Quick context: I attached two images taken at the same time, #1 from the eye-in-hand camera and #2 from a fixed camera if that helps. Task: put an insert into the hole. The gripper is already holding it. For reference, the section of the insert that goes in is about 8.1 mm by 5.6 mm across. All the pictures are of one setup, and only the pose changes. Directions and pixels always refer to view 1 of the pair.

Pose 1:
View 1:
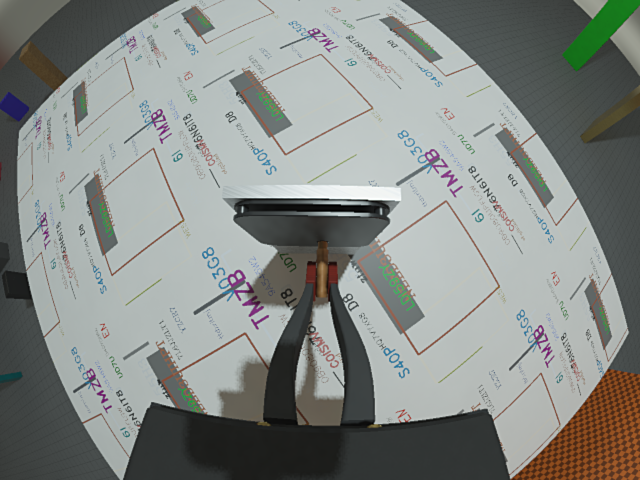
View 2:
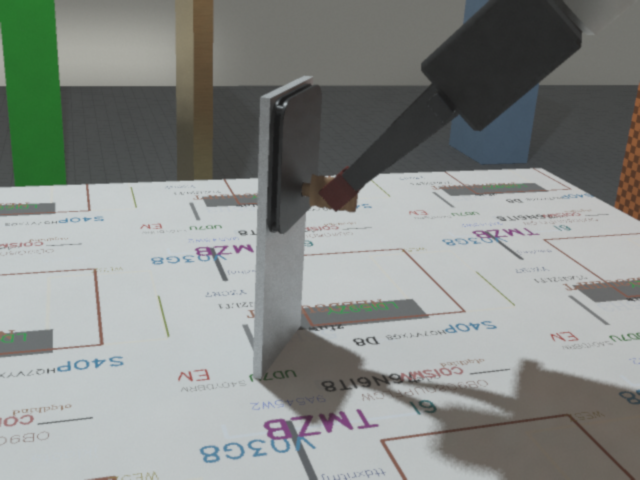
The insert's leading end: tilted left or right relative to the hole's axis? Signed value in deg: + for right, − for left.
0.0
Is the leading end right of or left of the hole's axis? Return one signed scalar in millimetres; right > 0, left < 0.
0
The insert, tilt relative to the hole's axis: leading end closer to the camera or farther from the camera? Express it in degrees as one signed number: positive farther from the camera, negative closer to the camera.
0.0
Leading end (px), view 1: (322, 242)
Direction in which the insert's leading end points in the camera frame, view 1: [0.02, -0.98, 0.18]

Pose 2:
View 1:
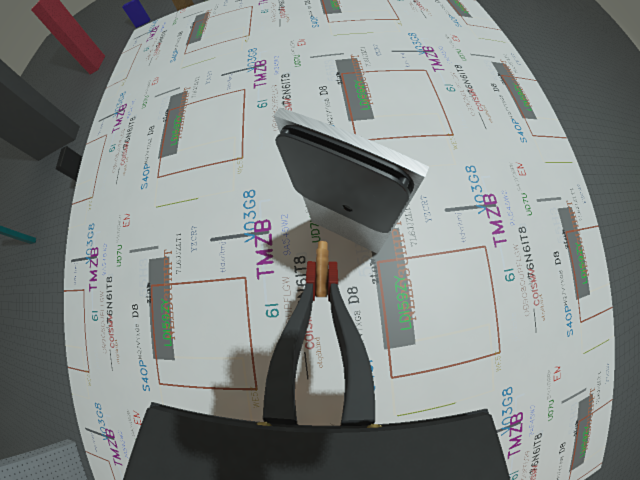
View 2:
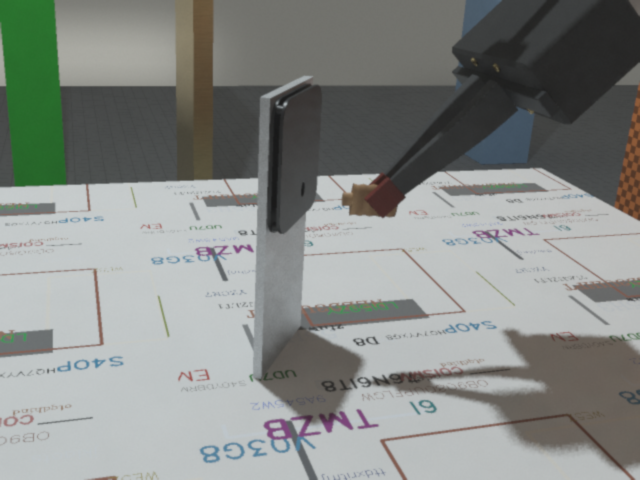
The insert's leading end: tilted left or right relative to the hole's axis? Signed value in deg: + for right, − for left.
-26.6
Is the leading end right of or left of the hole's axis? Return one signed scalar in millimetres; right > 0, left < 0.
-4
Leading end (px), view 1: (322, 242)
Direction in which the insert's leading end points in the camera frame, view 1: [0.02, -0.98, 0.18]
